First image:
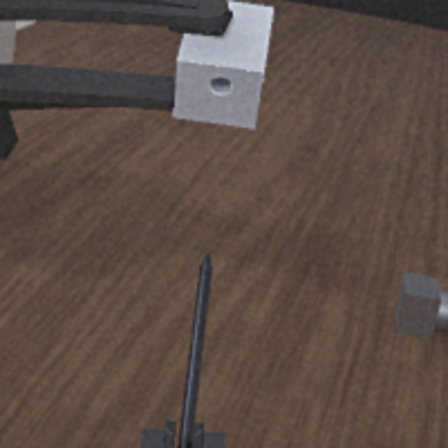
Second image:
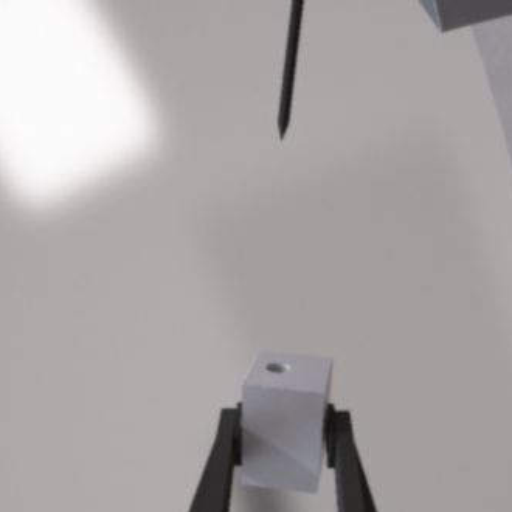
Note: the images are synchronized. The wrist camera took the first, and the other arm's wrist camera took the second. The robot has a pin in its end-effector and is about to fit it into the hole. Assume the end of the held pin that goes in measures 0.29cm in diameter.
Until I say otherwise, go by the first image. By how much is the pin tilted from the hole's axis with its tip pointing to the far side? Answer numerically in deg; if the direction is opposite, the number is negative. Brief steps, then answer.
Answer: If it were straight, the pin would be seen about 52° from end-on
It's seen about 55° from end-on
Its rear end leans 55 - 52 = 3° to the far side, so its tip points to the near side
Answer: -3
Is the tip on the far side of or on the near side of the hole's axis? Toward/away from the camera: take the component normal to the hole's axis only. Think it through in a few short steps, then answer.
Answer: The first image: tip at [208, 252], hole at [220, 86]
The second image: tip at [281, 140], hole at [277, 367]
Let g be the gap along the axis, d the offset away from the first image's camera, and s the offset to the right in the first image
s ≈ 4.1 mm
In the first image it looks 35.4 mm out along the axis: 0.65 g + 0.76 d - 0.01 s = 35.4
In the second image it looks 54.4 mm out along the axis: 0.91 g - 0.08 d + 0.41 s = 54.4
Solving: g = 57.7 mm, d = -2.7 mm
Answer: near side
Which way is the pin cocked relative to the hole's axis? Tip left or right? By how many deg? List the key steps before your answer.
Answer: Tip at [208, 252]
30 mm back along its center line: [193, 376]
If it were straight, that would be at [188, 371]
The difference has a component of 5.8 px right
At about 5.11 px/mm, that's 5.8 / 5.11 = 1.1 mm
Its rear end leans asin(1.1 / 30) = 2° that way, so its tip points left
Answer: 2° left
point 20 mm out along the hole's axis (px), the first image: [210, 137]
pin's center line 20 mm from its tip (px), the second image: [290, 59]
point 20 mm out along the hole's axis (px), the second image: [280, 294]
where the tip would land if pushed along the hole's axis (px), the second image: [272, 360]
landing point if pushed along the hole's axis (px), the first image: [237, 82]
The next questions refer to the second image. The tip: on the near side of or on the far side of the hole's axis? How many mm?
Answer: 4.5 mm to the far side
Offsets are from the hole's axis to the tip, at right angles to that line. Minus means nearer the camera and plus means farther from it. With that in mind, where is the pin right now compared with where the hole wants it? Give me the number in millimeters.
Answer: +4.5 mm
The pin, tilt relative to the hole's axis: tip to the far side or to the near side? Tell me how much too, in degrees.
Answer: 1° to the near side
